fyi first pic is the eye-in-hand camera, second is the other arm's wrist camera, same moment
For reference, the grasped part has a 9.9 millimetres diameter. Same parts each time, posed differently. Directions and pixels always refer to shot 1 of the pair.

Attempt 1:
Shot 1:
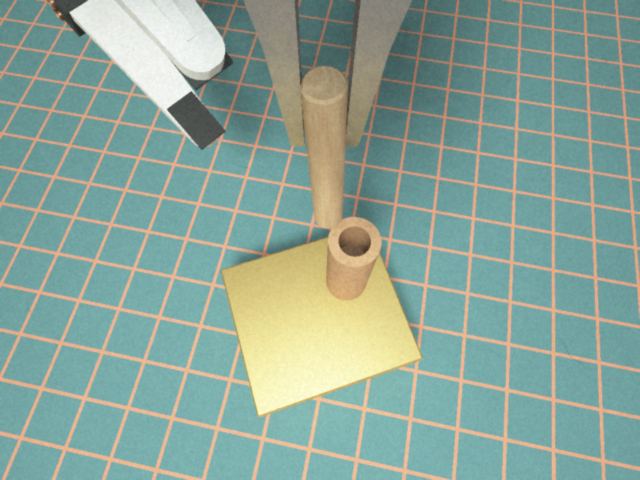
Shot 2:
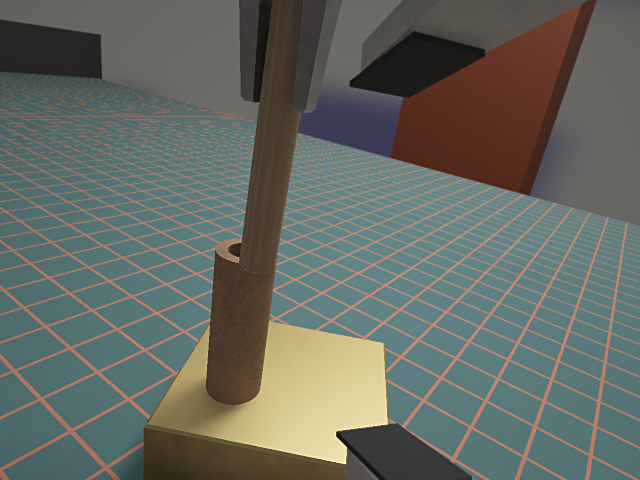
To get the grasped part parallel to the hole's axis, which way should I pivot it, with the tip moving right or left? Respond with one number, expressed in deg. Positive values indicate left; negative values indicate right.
2
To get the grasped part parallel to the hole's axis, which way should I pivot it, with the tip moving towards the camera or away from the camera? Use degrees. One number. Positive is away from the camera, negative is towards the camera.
0
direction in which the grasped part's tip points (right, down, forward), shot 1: [0.03, 0.36, 0.93]
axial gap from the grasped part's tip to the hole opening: 1.1 mm

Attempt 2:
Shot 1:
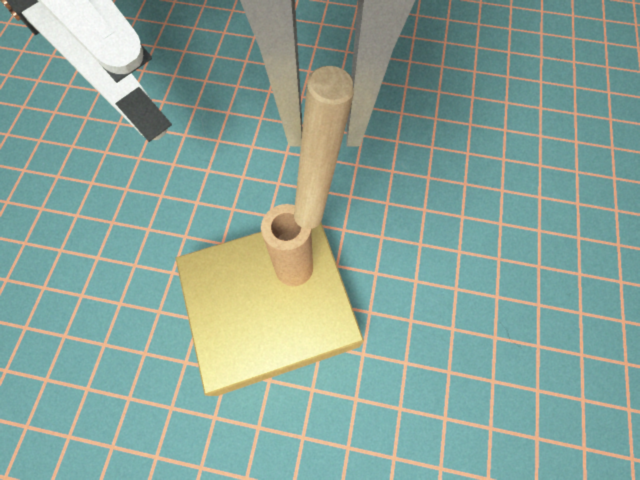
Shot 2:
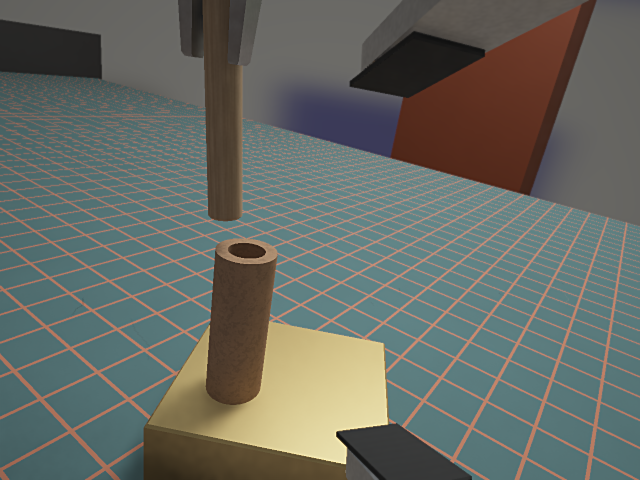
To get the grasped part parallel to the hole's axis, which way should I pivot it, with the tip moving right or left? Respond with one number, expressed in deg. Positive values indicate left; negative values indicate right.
-6
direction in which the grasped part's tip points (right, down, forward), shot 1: [-0.10, 0.36, 0.93]
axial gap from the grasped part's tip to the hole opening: 8.4 mm
